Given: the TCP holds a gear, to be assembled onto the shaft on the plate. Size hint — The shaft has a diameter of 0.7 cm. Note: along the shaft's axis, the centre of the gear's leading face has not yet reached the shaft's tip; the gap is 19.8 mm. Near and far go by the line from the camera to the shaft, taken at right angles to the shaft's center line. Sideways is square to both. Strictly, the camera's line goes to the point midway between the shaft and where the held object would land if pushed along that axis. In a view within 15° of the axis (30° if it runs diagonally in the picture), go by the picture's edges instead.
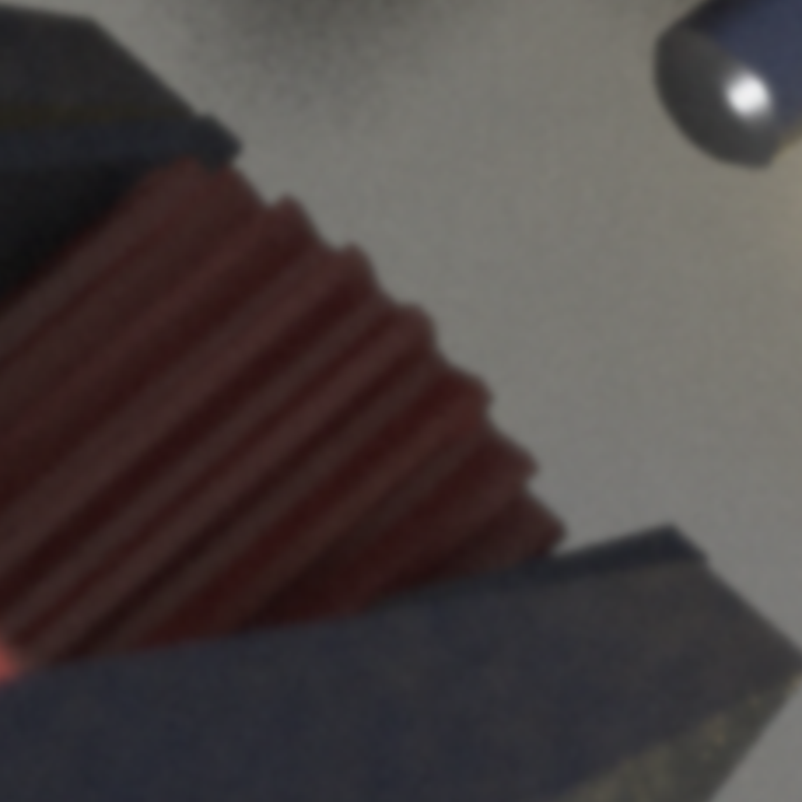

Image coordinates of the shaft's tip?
(701, 110)

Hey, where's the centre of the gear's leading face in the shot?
(353, 398)

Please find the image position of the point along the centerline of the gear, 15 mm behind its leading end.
(81, 637)

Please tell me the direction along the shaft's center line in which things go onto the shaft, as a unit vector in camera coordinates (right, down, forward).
[0.76, -0.52, 0.39]

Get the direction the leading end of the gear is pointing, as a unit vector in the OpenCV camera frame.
[0.75, -0.57, 0.34]

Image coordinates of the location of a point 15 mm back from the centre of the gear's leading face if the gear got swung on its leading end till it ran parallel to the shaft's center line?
(76, 619)

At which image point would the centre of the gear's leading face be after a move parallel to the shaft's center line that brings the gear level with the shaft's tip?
(697, 124)

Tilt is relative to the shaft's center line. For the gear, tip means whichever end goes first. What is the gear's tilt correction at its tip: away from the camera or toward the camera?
The tip needs 3° away from the camera.

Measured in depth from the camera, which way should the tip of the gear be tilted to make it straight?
Away from the camera

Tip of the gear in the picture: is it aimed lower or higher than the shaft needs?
higher

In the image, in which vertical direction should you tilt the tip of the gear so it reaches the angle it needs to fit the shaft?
Down

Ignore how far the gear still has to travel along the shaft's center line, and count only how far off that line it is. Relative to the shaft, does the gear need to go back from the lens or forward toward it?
Forward toward the lens, 1.0 mm.
